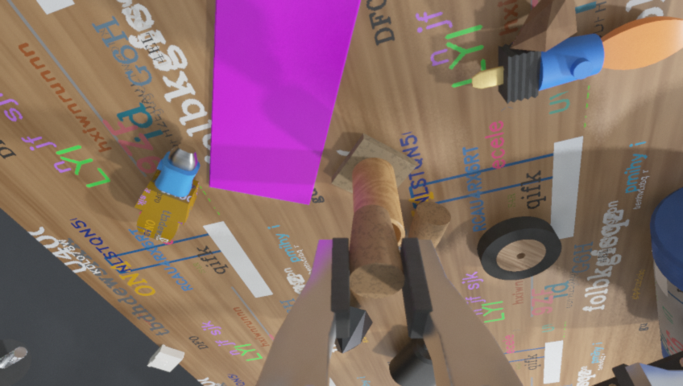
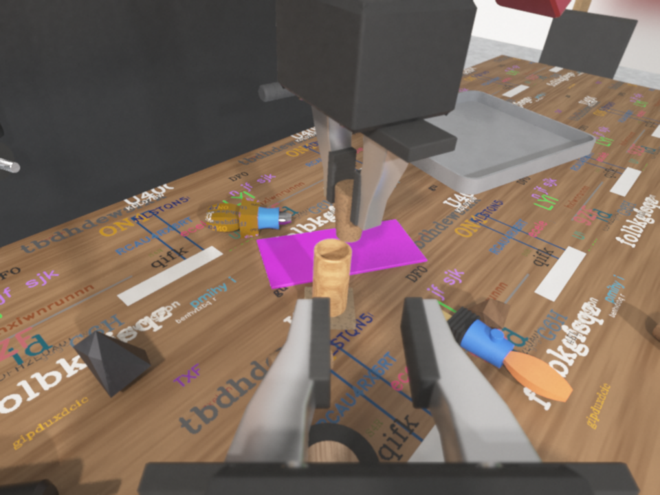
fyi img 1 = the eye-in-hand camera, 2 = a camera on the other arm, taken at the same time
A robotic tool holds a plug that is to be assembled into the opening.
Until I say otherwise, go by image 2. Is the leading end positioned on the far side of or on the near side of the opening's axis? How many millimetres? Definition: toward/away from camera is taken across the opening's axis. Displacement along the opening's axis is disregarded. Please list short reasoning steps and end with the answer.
Image 2: leading end at (348, 234), opening at (333, 249)
Image 1: leading end at (371, 218), opening at (379, 236)
Let g be the gap along the axis, d the offset away from image 2's camera, and s the offset to the right in image 2
s ≈ 7.5 mm
In image 2 it looks 8.5 mm out along the axis: 0.79 g + 0.61 d - 0.01 s = 8.5
In image 1 it looks -6.7 mm out along the axis: 0.72 g - 0.48 d - 0.51 s = -6.7
Solving: g = 2.9 mm, d = 10.3 mm
Answer: far side, 10.3 mm
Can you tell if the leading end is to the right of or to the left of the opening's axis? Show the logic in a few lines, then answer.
Leading end at (348, 234), opening at (333, 249)
Gap along the axis ≈ 2.8 mm
Pushed straight in, it lands at (348, 239)
Its miss has a component of 14.2 px right
Scale that way ≈ 1.89 px/mm
Offset = 14.2 / 1.89 = 7.5 mm
Answer: right
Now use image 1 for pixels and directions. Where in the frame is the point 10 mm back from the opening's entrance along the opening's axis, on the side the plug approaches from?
(381, 255)
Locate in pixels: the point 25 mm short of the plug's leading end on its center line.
(375, 272)
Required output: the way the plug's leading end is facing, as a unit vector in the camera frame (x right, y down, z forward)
[0.00, -0.63, 0.77]
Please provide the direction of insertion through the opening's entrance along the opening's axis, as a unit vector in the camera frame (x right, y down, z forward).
[0.00, -0.63, 0.77]
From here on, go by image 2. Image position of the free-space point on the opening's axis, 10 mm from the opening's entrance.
(334, 234)
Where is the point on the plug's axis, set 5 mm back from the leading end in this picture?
(349, 227)
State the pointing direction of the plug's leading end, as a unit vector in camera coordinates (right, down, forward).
[-0.05, 0.79, 0.61]
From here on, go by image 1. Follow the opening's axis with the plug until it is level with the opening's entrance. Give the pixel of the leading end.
(370, 213)
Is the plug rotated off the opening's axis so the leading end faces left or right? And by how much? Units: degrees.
0°
